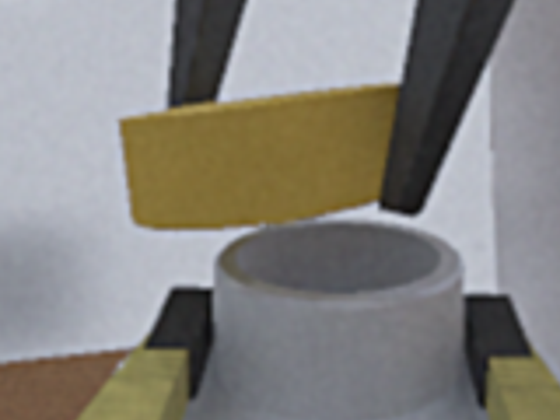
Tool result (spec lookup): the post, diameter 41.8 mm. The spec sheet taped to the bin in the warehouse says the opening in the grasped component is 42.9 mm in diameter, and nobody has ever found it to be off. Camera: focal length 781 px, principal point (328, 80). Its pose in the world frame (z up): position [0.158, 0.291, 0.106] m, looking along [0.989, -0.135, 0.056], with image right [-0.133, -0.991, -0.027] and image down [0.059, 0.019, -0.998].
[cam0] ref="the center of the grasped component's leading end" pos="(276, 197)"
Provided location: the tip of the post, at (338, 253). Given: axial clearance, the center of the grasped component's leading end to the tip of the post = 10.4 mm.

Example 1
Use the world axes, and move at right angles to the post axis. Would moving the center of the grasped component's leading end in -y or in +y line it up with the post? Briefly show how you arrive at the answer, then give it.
Move right ≈ 10.3 mm, along [-0.11, -0.99, -0.02]
Move away from the camera ≈ 2.4 mm, along [0.98, -0.11, 0.18]
y: 10.3 × -0.99 + 2.4 × -0.11 = -10.5 mm
Answer: -y
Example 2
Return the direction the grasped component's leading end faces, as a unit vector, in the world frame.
[0.06, -0.11, -0.99]
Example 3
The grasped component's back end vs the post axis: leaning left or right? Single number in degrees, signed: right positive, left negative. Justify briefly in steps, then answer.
Leading end at (276, 197)
10 mm back along its center line: (268, 137)
If it were straight, that would be at (275, 137)
The difference has a component of 7.4 px left
At about 6.17 px/mm, that's 7.4 / 6.17 = 1.2 mm
Its back end leans asin(1.2 / 10) = 7° that way, so its leading end points right
Answer: -7
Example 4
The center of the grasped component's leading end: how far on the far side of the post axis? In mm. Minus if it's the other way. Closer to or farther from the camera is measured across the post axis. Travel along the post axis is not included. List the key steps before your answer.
Leading end at (276, 197), post at (338, 253)
Gap along the axis ≈ 10.4 mm
Pushed straight on, it lands at (276, 259)
Its miss has a component of 4.9 px toward the camera
Scale that way ≈ 2.08 px/mm
Offset = 4.9 / 2.08 = 2.4 mm
Answer: -2.4
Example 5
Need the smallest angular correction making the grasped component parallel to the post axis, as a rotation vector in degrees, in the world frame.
[6, -7, 1]
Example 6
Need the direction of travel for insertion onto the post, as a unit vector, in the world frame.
[0.18, 0.00, -0.98]
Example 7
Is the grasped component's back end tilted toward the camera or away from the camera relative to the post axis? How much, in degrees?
Away, 6°
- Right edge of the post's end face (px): (457, 252)
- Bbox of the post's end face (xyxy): [219, 218, 458, 301]
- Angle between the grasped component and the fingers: 22°
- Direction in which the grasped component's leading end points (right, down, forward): [0.13, 0.99, 0.01]
